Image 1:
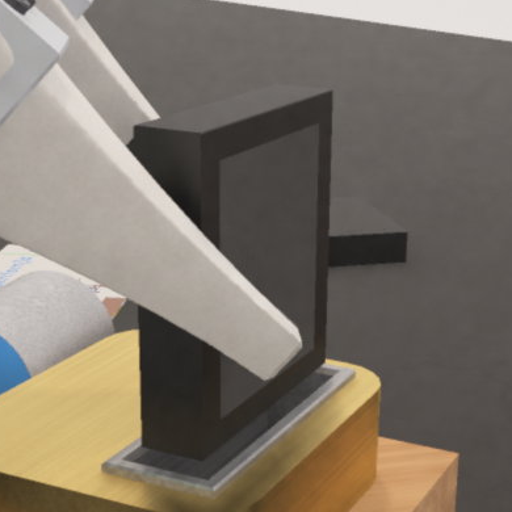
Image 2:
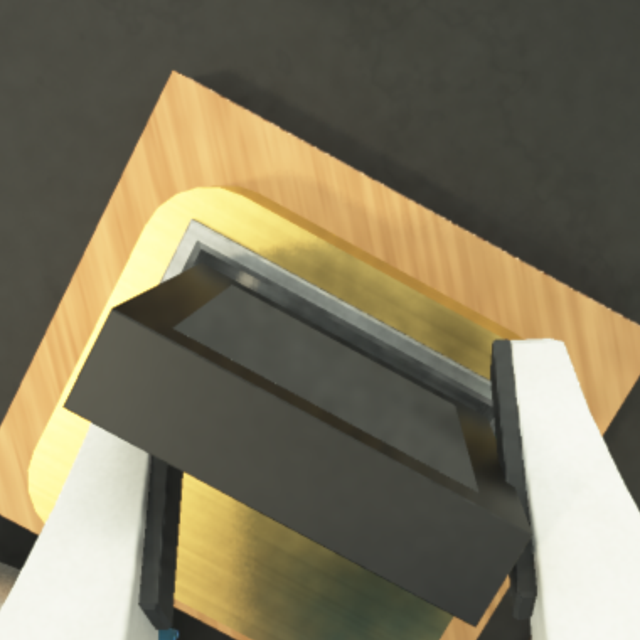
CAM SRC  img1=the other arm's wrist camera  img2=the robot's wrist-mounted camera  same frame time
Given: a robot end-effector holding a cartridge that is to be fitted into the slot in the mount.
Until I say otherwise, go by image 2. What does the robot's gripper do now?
It's lined up and straight, so push it straight in.
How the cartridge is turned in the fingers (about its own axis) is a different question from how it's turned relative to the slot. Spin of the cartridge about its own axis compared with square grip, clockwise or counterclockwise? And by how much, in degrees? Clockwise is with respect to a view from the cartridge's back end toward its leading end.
clockwise, 31.7°
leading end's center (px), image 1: x=241, y=402
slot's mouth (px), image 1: x=240, y=410
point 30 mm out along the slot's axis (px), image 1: x=241, y=245
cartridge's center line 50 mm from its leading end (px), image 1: x=242, y=116
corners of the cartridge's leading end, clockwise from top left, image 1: x=141, y=447, x=272, y=353, x=325, y=363, x=203, y=462
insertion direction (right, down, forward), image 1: [-0.03, 0.95, 0.32]
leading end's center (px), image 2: x=326, y=373
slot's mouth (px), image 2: x=327, y=372
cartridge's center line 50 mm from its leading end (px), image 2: x=298, y=466
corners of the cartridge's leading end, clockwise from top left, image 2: x=202, y=262, x=487, y=416, x=448, y=482, x=167, y=330
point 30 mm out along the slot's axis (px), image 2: x=312, y=418
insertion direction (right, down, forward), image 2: [0.07, -0.20, 0.98]
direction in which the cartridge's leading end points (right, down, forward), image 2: [0.06, -0.20, 0.98]
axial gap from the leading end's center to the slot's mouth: 1.7 mm
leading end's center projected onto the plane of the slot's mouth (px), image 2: x=327, y=371
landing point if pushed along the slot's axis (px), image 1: x=241, y=411
